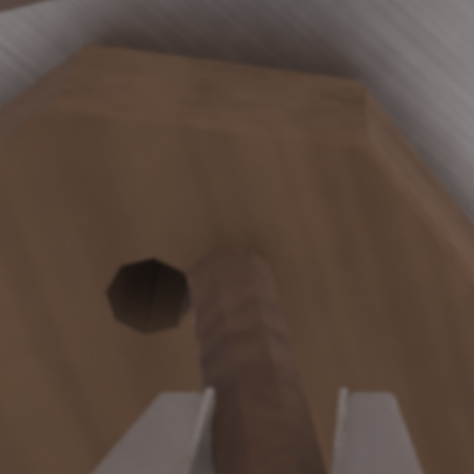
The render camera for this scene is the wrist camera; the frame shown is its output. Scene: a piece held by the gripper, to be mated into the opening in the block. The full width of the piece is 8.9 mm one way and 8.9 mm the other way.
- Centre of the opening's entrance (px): [149, 296]
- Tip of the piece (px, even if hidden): [229, 279]
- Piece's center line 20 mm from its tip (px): [248, 372]
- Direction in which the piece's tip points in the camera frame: [-0.23, -0.35, 0.91]
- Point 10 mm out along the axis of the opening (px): [139, 341]
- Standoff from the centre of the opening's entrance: 0.7 mm
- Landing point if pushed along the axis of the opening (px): [229, 276]
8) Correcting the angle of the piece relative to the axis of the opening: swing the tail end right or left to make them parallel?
Left
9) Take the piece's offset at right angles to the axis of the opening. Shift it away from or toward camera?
Away
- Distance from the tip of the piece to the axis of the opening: 9.2 mm
